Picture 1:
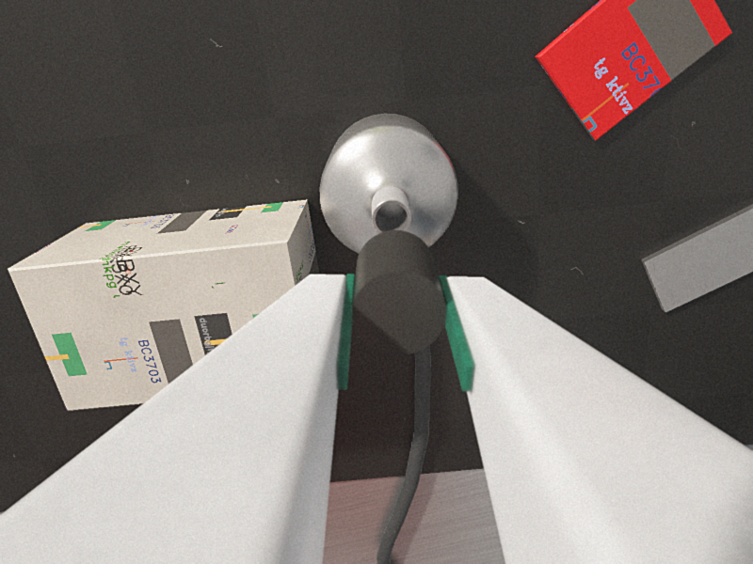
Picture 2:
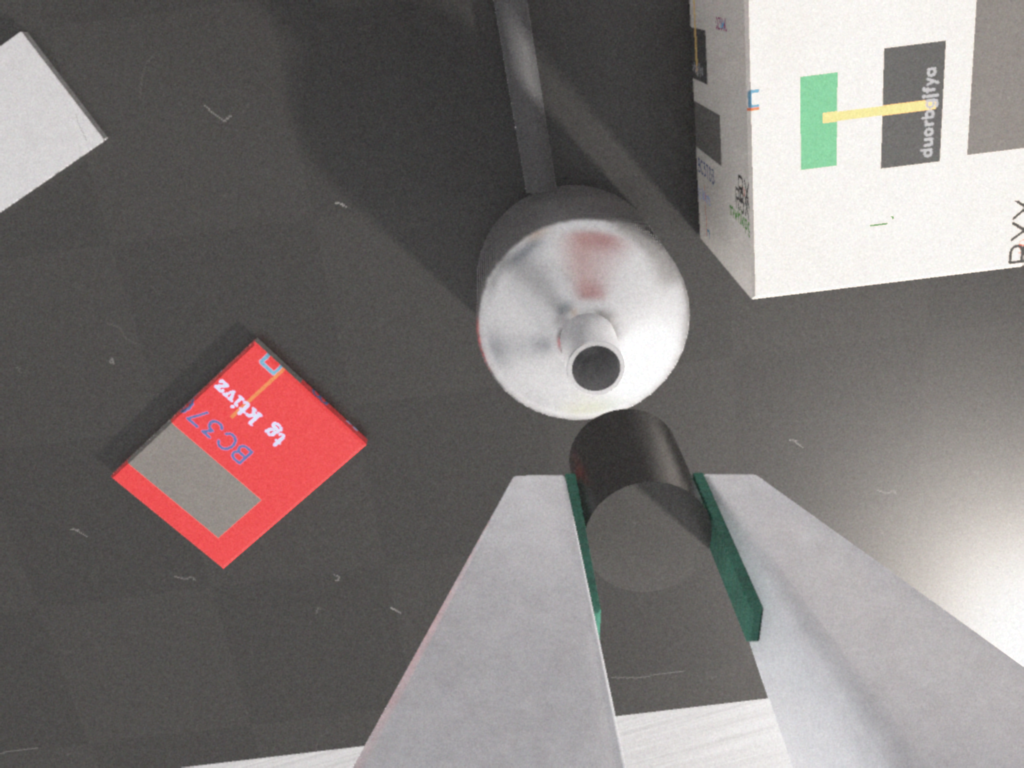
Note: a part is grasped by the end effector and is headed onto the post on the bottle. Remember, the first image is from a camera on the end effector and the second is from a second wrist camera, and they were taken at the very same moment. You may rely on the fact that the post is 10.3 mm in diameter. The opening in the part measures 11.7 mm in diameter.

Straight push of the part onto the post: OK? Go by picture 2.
Yes. It's lined up and straight, so slide it straight on.
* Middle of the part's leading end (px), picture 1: [395, 266]
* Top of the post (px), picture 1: [391, 219]
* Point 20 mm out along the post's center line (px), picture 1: [394, 244]
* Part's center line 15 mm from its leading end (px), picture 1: [397, 298]
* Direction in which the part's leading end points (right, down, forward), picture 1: [0.00, -0.40, 0.92]
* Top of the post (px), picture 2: [596, 368]
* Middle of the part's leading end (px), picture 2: [623, 457]
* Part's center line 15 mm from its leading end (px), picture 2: [640, 511]
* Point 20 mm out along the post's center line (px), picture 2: [610, 416]
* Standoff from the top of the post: 33 mm
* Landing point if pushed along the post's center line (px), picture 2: [597, 369]
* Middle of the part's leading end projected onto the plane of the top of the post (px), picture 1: [390, 218]
